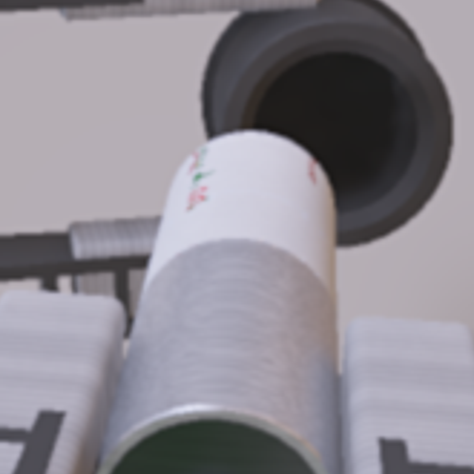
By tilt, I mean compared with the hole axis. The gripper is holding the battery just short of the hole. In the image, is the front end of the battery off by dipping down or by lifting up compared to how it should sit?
up

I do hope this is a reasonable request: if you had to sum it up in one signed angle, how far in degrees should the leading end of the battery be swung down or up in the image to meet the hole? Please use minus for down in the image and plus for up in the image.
-5°

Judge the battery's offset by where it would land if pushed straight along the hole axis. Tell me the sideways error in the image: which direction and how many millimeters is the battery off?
Left, 10.5 mm

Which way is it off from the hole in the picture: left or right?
Left

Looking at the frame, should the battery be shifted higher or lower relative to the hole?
Higher

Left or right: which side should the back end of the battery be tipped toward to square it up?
Right

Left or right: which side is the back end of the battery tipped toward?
Left
